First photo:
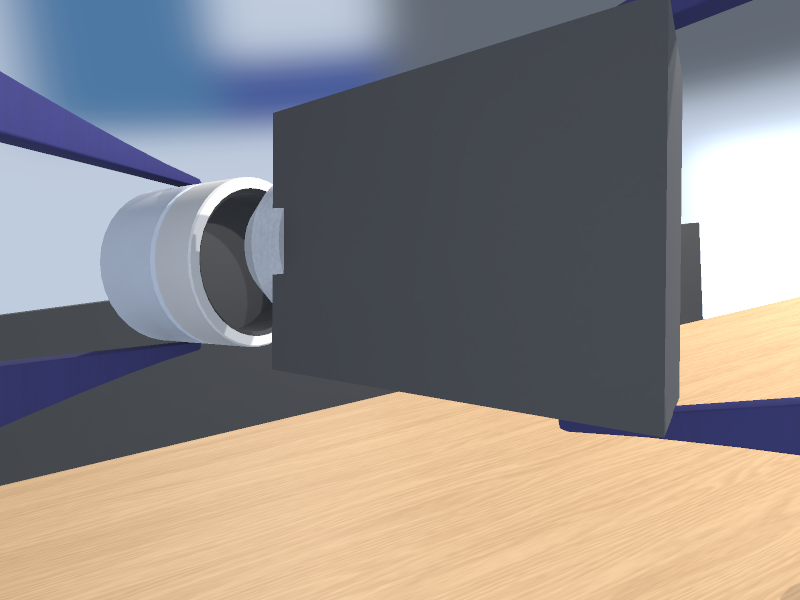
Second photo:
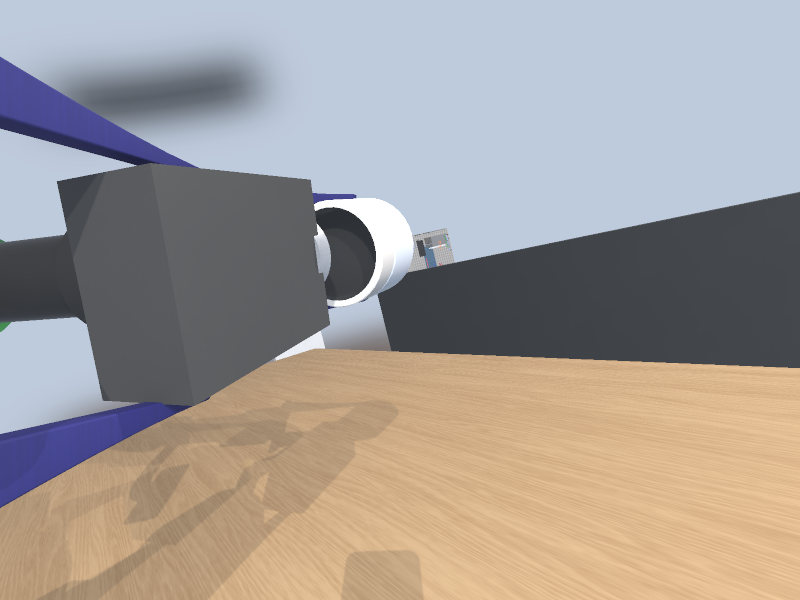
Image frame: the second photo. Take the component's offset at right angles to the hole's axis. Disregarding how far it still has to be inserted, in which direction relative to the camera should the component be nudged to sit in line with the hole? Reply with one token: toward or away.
toward

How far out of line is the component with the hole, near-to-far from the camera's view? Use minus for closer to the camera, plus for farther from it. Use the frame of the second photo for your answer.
+5.3 mm

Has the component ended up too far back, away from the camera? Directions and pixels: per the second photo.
Yes

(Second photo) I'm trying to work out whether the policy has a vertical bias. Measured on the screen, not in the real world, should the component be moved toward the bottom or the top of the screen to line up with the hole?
Bottom

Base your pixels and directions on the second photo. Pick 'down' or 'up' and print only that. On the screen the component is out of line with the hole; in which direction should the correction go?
down

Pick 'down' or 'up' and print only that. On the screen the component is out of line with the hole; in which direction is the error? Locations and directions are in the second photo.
up
